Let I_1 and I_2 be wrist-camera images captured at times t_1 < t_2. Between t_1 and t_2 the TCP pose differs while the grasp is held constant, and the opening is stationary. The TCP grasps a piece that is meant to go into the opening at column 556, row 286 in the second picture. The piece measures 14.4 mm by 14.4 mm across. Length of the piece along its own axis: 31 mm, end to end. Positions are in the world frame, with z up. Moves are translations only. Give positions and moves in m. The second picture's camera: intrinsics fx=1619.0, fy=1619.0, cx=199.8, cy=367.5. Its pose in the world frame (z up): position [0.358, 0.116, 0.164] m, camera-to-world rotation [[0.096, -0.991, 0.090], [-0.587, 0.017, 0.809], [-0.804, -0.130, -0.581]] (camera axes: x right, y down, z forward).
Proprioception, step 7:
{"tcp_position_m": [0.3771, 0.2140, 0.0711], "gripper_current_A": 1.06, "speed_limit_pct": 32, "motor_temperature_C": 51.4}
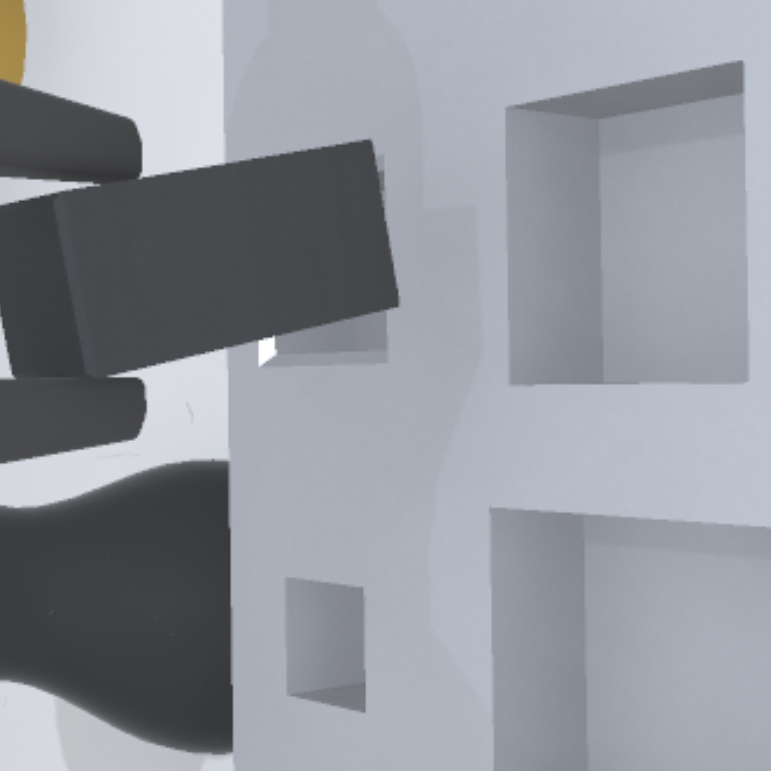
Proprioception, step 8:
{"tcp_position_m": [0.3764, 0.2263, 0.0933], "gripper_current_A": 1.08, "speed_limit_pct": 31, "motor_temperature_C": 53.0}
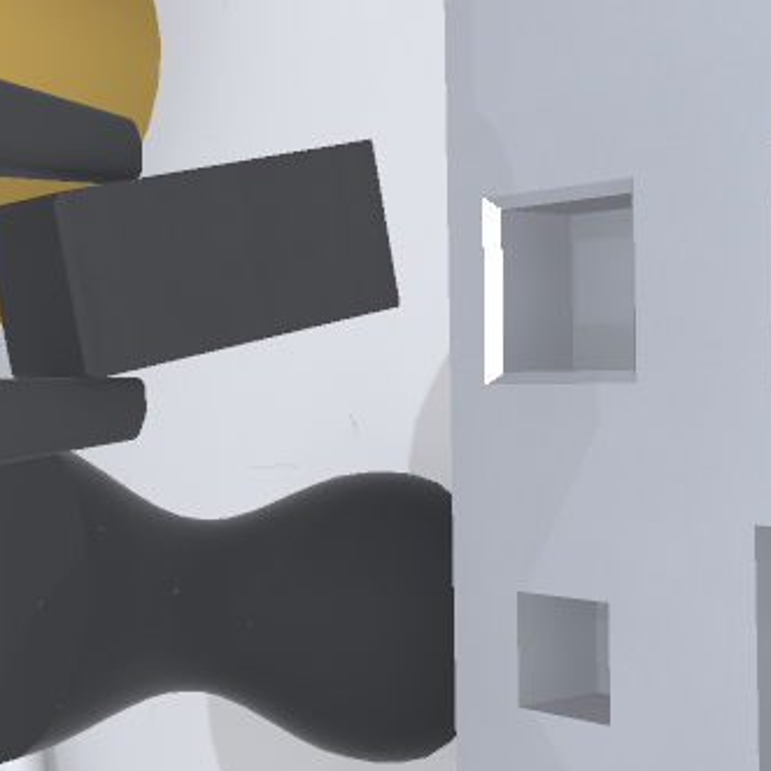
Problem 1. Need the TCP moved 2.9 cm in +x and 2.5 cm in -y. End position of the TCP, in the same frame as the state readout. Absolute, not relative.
[0.4054, 0.2013, 0.0933]

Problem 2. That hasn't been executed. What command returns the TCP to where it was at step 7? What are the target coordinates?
[0.3771, 0.2140, 0.0711]
